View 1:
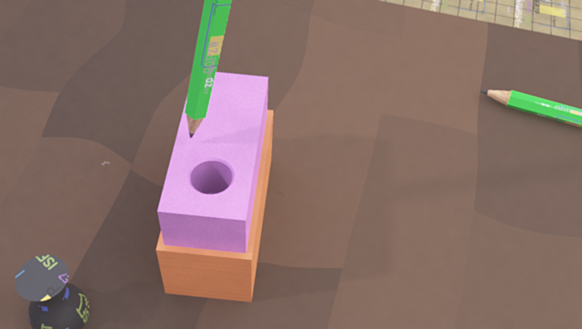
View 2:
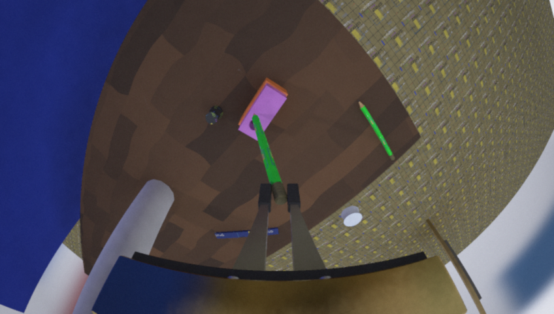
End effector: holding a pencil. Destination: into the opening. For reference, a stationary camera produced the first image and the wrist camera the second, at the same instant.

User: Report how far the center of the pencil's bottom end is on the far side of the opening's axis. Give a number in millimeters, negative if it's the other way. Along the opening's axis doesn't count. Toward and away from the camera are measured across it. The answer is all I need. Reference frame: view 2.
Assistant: -16.1
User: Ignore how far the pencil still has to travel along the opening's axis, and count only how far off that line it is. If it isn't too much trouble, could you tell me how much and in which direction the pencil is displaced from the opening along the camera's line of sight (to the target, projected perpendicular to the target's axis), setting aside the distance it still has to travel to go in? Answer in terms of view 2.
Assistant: 16.1 mm toward the camera
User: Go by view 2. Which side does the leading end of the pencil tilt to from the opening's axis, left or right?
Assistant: left
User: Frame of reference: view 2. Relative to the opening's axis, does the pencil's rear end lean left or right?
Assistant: right
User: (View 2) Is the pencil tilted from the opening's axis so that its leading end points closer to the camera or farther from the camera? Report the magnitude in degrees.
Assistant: 2° closer
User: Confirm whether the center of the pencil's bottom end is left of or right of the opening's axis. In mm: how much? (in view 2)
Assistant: 4.2 mm left
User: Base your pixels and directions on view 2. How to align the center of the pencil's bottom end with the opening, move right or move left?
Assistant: right
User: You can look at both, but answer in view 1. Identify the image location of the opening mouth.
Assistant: (211, 175)
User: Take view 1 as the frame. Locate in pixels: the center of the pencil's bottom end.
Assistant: (190, 137)
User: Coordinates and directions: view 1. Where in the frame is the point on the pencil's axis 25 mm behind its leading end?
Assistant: (200, 88)
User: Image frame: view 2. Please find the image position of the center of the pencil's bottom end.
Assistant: (254, 113)
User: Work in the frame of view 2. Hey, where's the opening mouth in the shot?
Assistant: (254, 125)
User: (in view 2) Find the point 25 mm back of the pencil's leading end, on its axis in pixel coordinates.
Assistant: (256, 121)
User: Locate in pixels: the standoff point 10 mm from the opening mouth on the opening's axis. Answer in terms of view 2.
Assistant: (254, 128)
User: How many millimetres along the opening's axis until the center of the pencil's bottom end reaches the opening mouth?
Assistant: 3.4 mm
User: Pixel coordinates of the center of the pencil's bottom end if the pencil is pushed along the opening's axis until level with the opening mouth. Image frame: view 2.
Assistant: (254, 112)
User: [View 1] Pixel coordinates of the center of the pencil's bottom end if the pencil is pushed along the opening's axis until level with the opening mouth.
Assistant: (191, 143)
